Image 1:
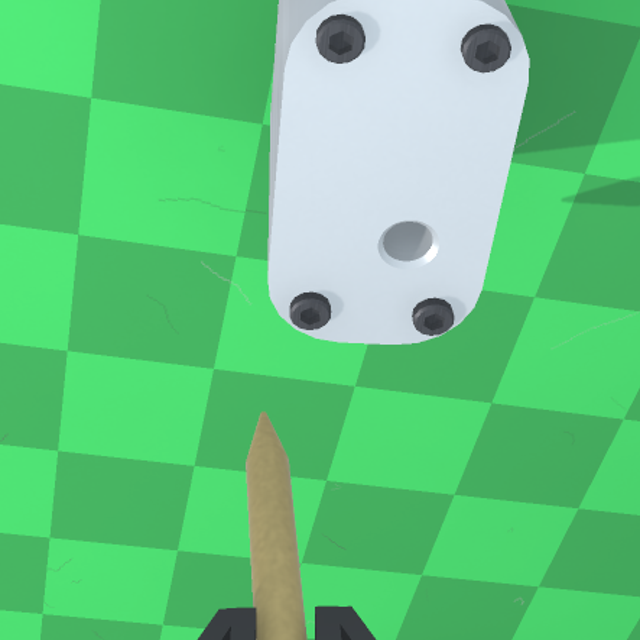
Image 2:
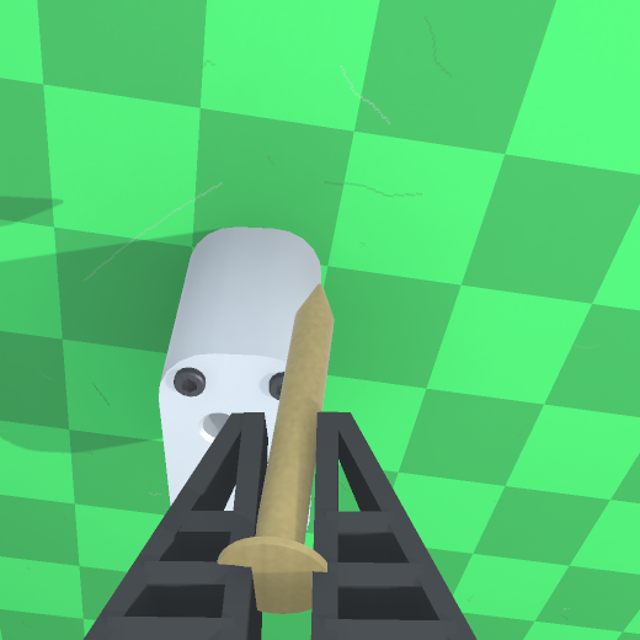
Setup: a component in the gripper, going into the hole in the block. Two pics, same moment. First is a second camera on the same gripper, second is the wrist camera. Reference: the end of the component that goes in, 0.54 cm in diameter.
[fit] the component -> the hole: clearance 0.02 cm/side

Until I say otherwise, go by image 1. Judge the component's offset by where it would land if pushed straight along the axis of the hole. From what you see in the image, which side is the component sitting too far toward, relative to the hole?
The left
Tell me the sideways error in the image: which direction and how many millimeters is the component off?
Left, 19.5 mm
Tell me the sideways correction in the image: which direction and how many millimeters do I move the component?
Right, 19.5 mm
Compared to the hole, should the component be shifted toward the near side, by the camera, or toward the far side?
Toward the near side, 26.4 mm.
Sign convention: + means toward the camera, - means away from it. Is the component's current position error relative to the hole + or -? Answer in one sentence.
The error is -.
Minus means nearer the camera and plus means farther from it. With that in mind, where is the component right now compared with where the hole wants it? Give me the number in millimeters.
+26.4 mm
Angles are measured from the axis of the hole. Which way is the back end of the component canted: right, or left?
It's canted right.
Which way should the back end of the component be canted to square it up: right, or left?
It should be canted left.
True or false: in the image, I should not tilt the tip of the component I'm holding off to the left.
True
